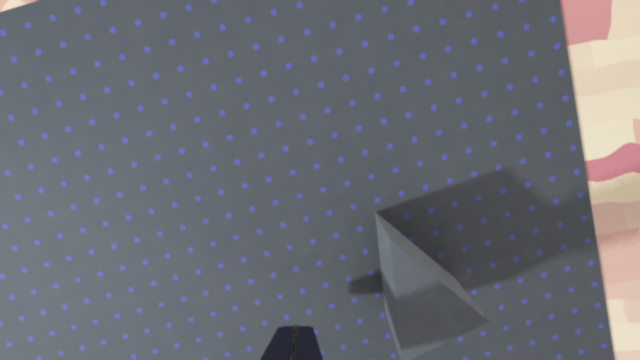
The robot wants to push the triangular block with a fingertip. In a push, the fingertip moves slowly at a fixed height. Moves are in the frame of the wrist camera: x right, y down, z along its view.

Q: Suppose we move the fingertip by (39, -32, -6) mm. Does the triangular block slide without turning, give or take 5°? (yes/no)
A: no
